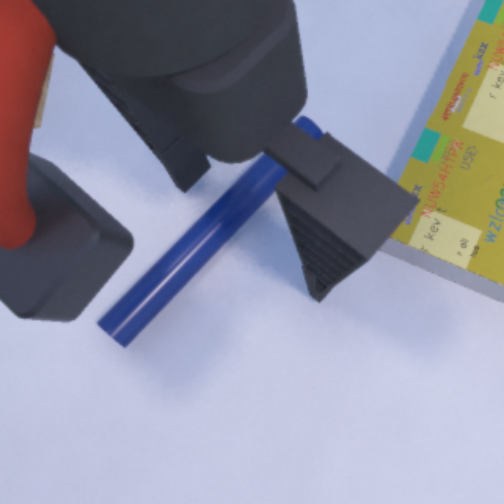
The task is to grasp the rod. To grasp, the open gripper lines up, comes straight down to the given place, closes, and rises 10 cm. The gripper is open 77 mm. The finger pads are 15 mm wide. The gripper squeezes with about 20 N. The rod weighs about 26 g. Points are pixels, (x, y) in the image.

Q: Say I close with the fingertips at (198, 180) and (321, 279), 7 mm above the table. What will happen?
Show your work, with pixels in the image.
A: Way in: clear.
The fingers overlap it by 10 mm from their tips.
Width at the pads: 16 mm
Once gripped, the pads press on it head-on.
Weight: about 26 g
Center of mass: (217, 225), 11 mm horizontally from the middle of where it's gripped
The pads can hold that.
Answer: It's held firmly, and lifts cleanly.
